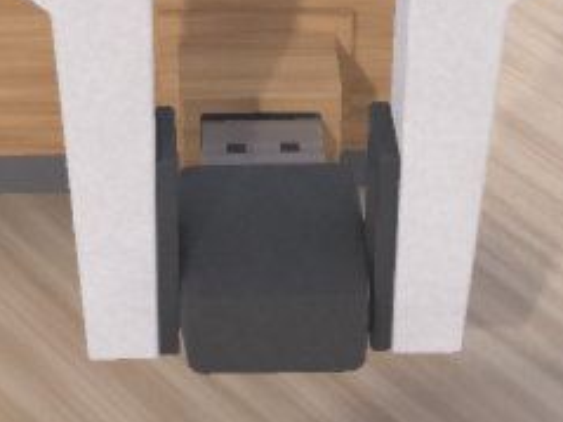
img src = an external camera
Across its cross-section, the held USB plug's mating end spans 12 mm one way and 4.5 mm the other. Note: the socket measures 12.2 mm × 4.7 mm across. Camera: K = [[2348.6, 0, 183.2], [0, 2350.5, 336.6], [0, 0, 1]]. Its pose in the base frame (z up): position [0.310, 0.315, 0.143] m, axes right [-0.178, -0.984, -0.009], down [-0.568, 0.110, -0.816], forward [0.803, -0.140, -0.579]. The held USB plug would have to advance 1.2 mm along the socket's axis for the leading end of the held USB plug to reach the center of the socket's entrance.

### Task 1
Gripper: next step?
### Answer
It's lined up and straight, so slide it straight in.
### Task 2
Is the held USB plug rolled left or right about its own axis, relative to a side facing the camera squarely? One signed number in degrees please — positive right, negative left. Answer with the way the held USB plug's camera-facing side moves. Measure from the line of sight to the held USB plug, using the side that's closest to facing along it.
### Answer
5
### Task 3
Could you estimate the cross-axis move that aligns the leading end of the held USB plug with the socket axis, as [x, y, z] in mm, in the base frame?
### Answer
[0.0, -0.1, 0.0]
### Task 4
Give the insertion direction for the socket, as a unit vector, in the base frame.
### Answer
[0.99, -0.16, 0.00]
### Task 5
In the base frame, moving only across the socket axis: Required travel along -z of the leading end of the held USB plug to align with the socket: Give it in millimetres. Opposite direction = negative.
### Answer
0.0
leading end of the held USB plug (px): (260, 138)
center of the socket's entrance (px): (260, 132)
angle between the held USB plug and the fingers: 90 degrees
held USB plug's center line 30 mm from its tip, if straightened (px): (274, 307)
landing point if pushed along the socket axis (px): (259, 132)
